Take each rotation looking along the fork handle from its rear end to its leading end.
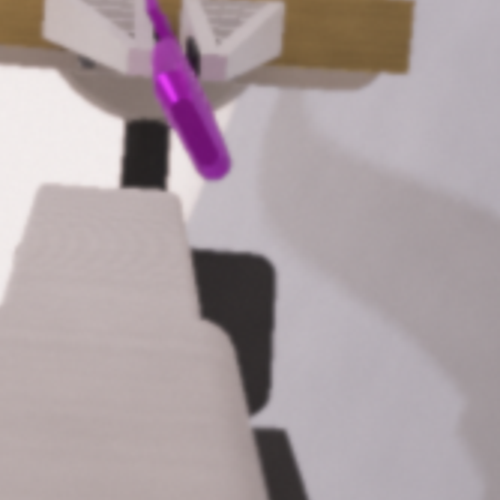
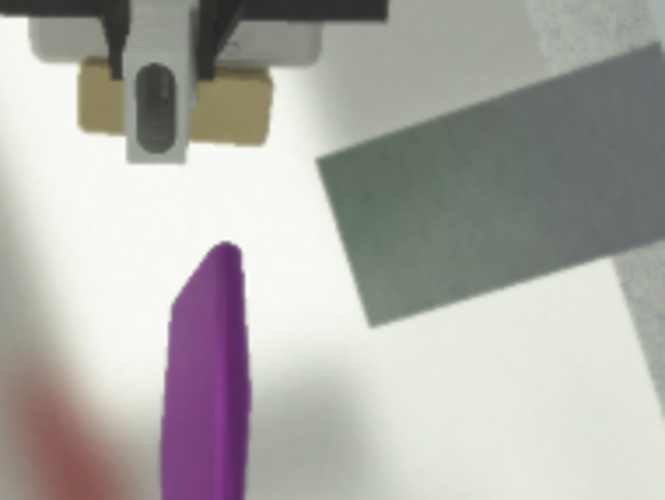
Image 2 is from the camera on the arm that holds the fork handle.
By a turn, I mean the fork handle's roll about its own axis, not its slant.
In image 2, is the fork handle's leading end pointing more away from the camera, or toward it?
away
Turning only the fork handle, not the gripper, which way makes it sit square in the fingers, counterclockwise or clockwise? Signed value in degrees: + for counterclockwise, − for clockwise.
31.9
